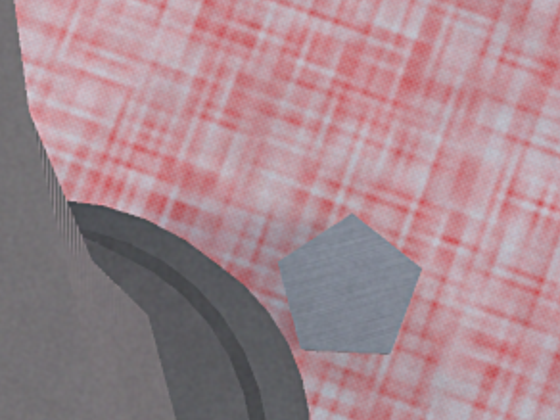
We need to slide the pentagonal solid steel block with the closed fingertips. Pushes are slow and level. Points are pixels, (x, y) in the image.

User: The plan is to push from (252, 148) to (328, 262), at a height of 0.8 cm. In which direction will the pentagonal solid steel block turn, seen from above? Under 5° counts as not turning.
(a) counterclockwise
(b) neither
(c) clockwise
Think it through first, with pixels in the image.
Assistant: In the image, it goes mostly down.
The center of mass is at (349, 293).
The push's line passes through the center of mass.
Pushing down, through the center of mass, slides it with almost no turn.
Answer: b
